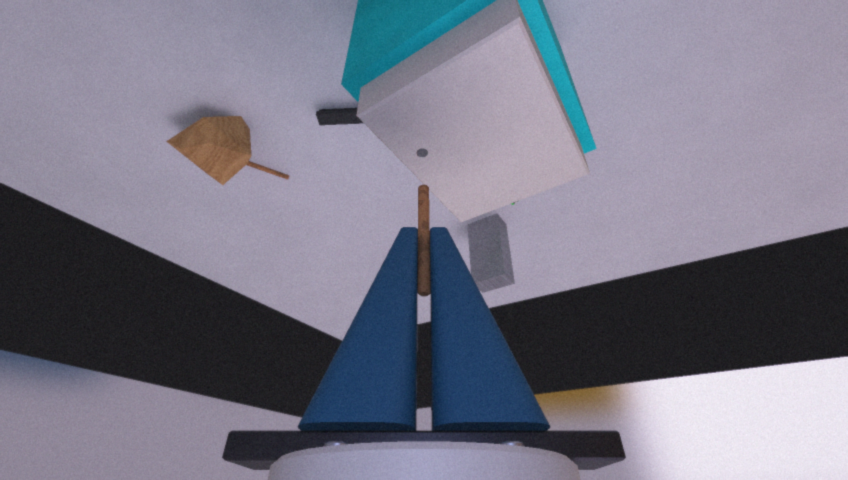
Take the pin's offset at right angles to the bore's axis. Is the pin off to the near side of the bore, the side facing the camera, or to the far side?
near

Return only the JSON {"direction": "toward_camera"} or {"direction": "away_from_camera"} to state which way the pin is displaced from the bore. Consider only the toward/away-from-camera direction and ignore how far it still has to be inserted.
{"direction": "toward_camera"}
